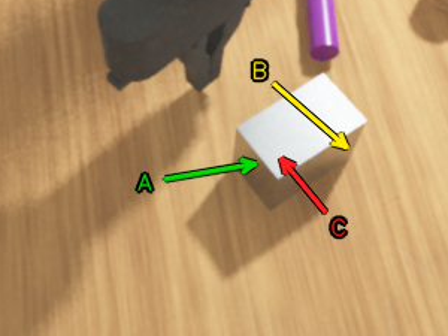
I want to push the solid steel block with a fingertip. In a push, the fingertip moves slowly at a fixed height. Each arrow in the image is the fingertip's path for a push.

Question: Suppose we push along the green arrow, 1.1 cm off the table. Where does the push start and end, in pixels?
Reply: From [165, 179] to [254, 163]

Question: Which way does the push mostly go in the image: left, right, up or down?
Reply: right

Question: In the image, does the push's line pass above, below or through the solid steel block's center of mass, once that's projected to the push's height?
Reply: Through it

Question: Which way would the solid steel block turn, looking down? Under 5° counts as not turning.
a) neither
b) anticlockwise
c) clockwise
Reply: a
